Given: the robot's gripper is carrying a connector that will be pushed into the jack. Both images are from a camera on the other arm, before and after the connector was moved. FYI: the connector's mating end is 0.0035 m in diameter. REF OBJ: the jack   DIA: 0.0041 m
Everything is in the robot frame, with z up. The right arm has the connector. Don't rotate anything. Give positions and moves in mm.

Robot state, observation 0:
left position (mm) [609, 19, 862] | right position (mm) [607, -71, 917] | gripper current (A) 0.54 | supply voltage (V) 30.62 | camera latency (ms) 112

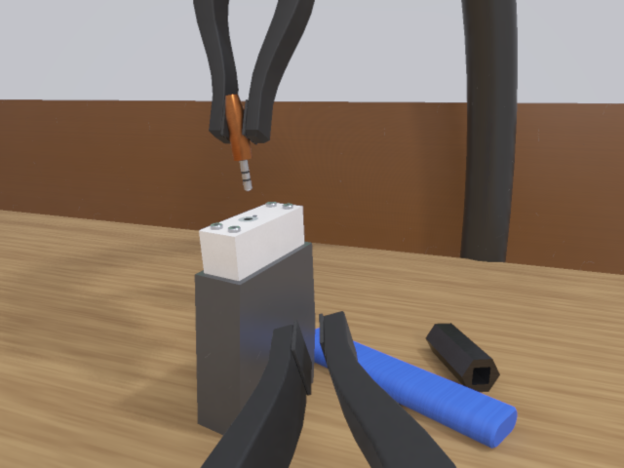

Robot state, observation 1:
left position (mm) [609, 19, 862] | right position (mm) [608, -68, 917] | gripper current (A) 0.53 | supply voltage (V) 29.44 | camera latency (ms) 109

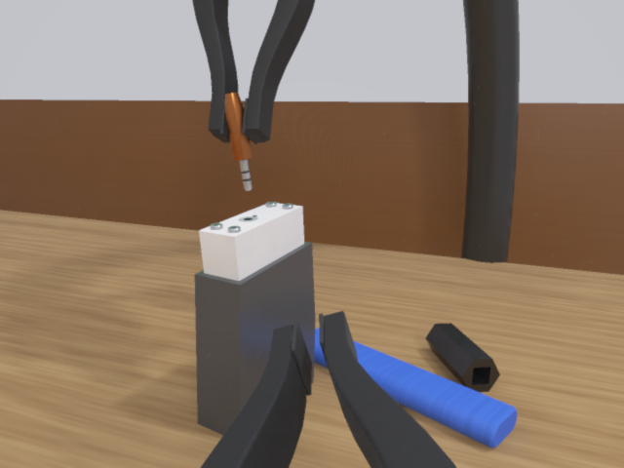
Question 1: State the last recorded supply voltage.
29.44 V
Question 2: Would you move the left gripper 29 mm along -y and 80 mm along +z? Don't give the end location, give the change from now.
[0, -29, 80]
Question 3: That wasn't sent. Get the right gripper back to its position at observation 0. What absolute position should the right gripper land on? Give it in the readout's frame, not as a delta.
[607, -71, 917]
